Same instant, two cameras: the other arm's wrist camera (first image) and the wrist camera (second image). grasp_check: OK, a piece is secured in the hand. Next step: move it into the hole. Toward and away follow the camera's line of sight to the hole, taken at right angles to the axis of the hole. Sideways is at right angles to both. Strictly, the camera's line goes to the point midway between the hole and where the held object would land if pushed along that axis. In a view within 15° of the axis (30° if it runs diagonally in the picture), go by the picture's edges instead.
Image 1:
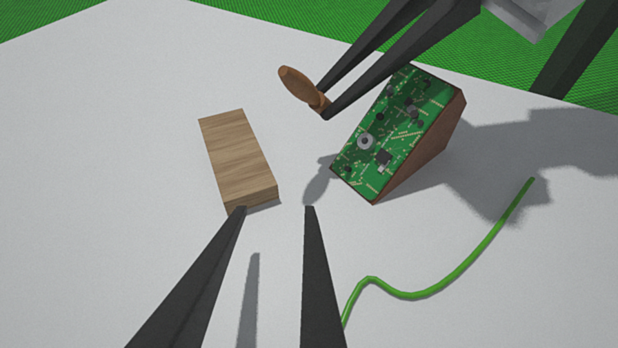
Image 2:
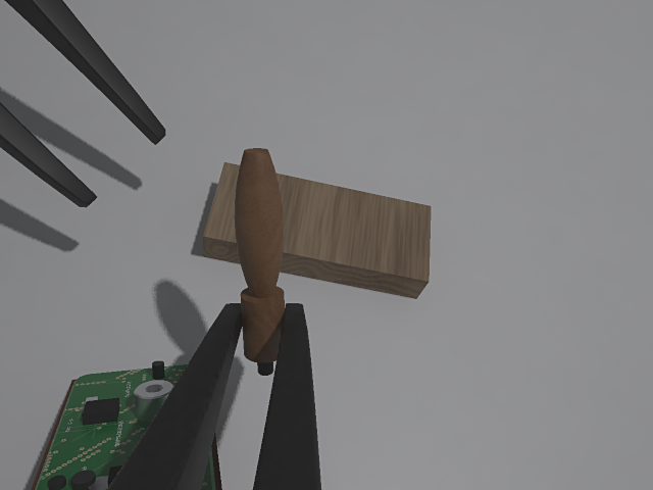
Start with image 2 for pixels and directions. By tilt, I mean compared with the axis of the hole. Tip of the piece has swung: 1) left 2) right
2
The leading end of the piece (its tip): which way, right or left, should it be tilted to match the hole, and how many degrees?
Left, 2°
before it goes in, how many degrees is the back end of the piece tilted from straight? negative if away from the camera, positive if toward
+7°
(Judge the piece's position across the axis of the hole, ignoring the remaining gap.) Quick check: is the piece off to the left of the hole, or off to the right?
It's off to the right.
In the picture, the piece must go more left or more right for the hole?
More left
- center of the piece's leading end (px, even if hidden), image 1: [331, 113]
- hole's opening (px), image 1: [364, 140]
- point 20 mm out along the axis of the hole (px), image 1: [353, 134]
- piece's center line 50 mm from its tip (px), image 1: [300, 86]
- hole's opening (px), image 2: [154, 388]
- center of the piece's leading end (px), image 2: [265, 371]
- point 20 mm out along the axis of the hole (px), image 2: [149, 328]
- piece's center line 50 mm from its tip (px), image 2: [259, 224]
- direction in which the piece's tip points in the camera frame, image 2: [0.00, 0.94, 0.35]
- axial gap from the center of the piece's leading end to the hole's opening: 0.27 cm
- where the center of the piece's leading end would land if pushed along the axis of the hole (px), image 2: [265, 379]
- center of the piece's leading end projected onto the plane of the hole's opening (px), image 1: [333, 114]
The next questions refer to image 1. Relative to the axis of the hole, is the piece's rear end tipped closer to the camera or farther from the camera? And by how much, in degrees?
closer, 3°
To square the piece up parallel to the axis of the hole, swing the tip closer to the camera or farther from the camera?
closer
